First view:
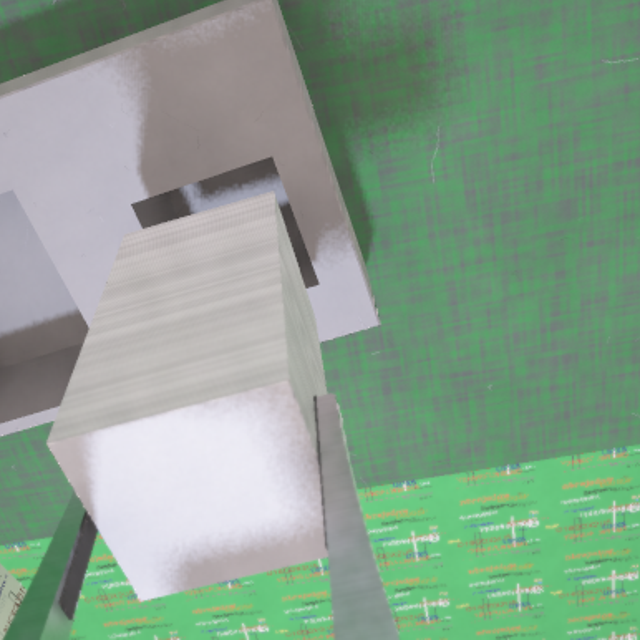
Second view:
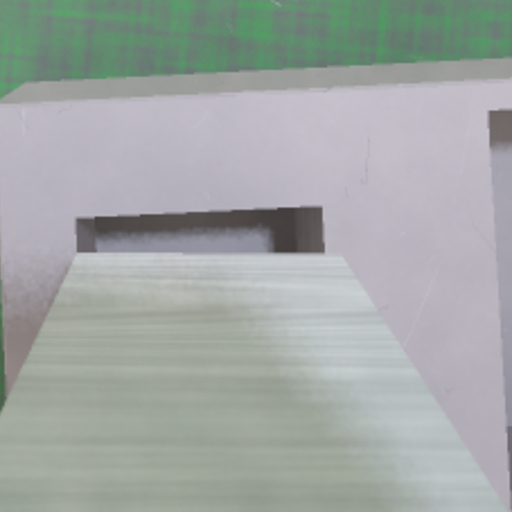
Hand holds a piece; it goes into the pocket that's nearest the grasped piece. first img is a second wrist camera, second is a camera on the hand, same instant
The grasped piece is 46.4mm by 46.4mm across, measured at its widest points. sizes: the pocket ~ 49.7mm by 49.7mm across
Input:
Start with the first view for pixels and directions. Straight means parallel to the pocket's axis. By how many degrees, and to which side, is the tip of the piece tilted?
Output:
2° to the left
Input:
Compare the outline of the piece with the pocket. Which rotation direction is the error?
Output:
Clockwise
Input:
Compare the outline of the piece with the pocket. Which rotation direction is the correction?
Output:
Counterclockwise
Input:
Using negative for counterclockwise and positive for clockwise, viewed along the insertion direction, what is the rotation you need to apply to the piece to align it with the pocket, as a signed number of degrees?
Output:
-3°
